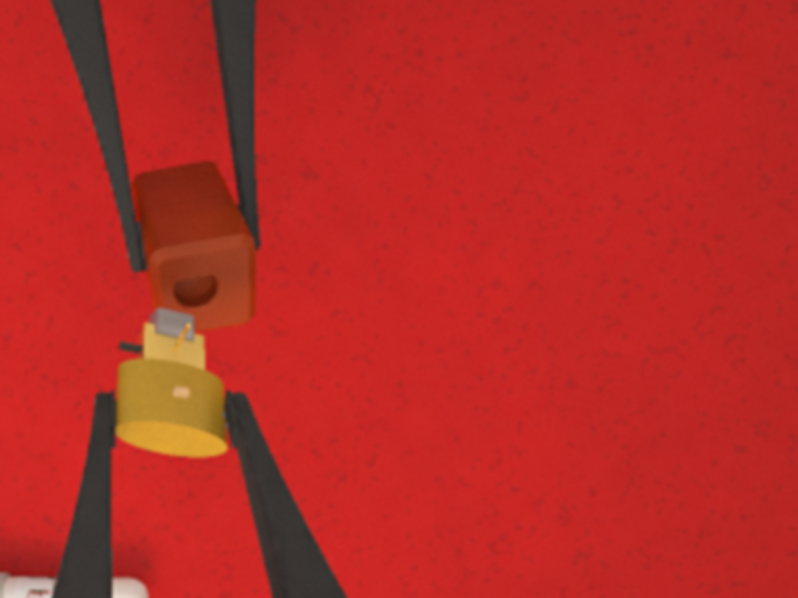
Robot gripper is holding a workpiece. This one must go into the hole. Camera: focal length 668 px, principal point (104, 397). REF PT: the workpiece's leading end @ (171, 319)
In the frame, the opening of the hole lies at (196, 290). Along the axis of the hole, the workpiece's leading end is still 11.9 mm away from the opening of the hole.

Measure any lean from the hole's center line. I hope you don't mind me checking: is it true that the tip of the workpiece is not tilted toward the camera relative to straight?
No

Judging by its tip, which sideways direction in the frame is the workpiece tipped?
Right

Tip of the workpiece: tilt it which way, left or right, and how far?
11° to the left

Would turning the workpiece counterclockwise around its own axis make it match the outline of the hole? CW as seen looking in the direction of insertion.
Yes

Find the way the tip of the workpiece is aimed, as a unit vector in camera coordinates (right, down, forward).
[0.06, -0.80, 0.59]

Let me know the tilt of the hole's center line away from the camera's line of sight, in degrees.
34

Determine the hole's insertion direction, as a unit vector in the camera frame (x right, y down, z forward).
[-0.07, -0.66, 0.75]

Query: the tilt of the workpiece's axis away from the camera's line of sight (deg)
47

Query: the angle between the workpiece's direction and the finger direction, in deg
18

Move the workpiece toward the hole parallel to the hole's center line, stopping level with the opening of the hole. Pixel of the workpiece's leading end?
(165, 294)

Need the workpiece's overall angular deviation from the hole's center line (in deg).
14
